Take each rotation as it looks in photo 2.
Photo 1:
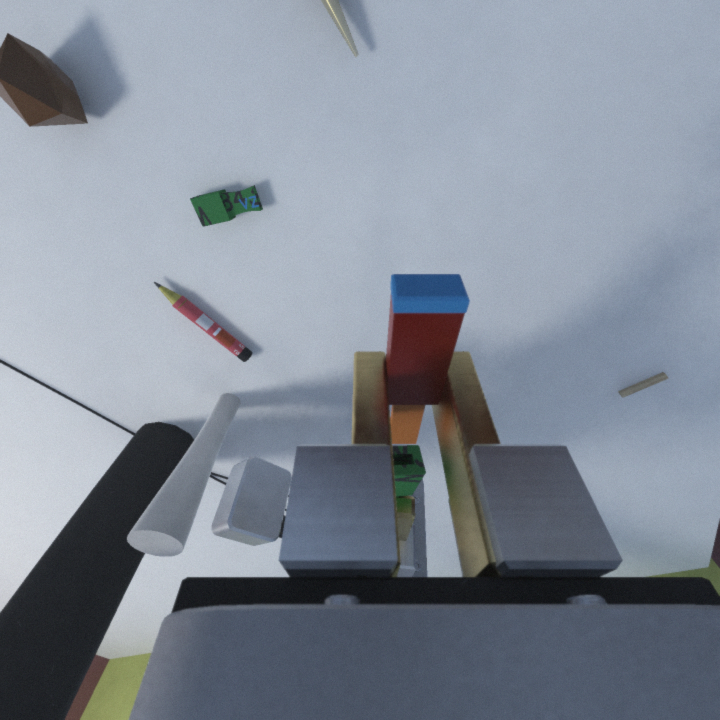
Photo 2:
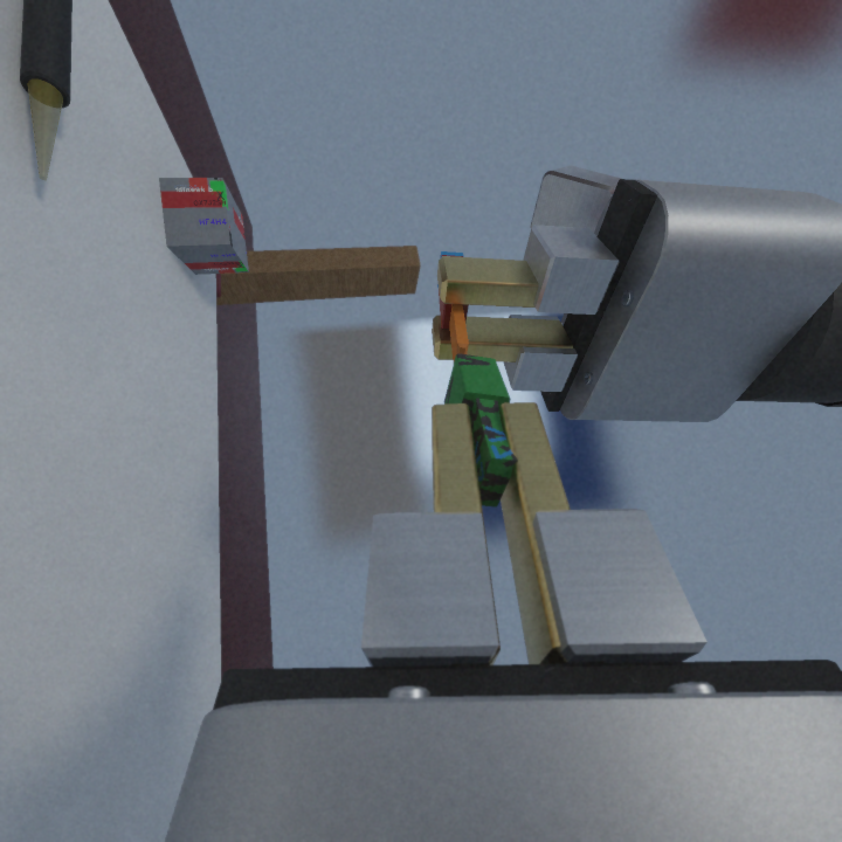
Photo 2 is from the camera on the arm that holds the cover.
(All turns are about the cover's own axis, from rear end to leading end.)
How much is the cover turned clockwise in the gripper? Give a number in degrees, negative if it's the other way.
+11.4
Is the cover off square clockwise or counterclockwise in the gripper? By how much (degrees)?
clockwise, 11.4 degrees
